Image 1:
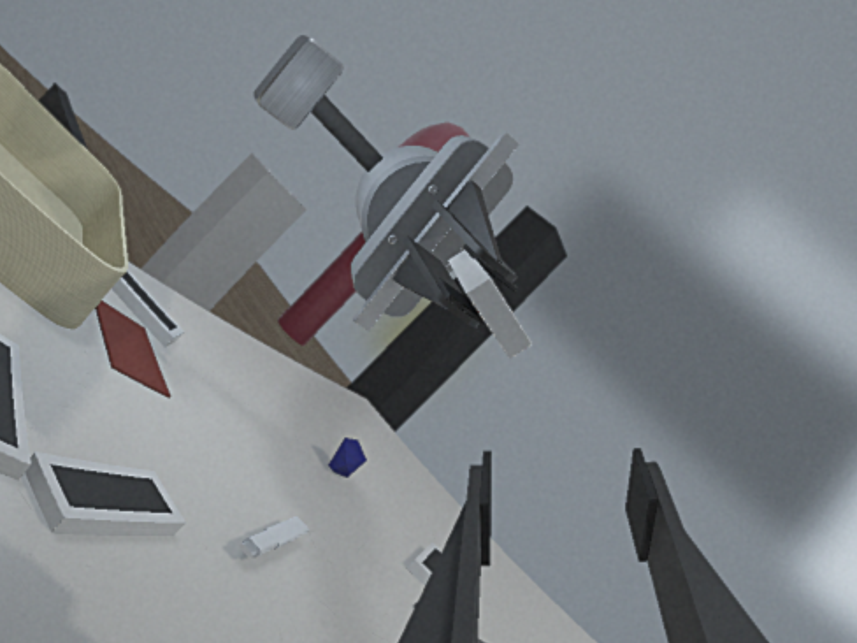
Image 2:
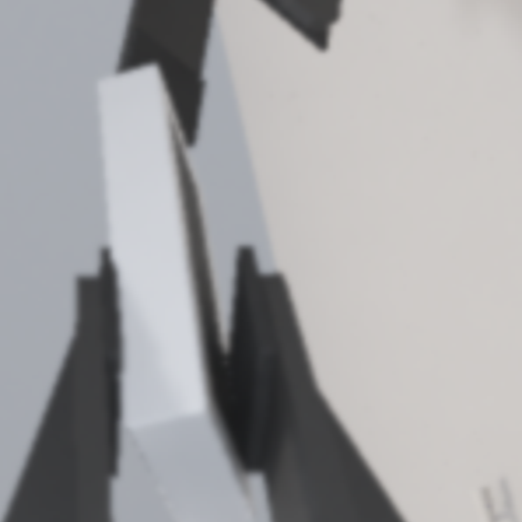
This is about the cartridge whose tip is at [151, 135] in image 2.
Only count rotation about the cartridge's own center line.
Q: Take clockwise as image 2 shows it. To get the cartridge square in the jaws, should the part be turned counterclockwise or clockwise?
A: clockwise
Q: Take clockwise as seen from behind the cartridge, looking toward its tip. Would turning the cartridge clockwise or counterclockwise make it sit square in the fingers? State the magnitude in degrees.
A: 19° clockwise
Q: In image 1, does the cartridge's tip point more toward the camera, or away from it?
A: toward
